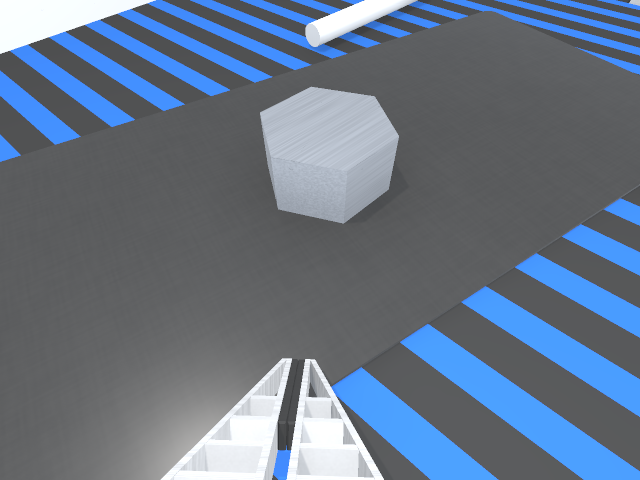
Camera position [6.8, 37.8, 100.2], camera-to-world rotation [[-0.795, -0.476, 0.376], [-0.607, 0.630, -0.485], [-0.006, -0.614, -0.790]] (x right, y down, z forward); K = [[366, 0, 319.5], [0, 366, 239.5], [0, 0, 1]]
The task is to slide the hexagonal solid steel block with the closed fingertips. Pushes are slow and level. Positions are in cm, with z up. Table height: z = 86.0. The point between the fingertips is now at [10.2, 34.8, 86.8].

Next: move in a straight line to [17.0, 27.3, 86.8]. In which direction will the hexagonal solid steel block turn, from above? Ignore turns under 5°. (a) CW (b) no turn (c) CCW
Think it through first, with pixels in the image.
The push goes from [298, 369] to [288, 178].
In the image, it goes mostly up.
The center of mass is at [326, 152]. Projected to the push's height, it's at [326, 166].
The push's line passes left of the center of mass.
Pushing up, left of the center of mass, turns it clockwise.
Answer: a
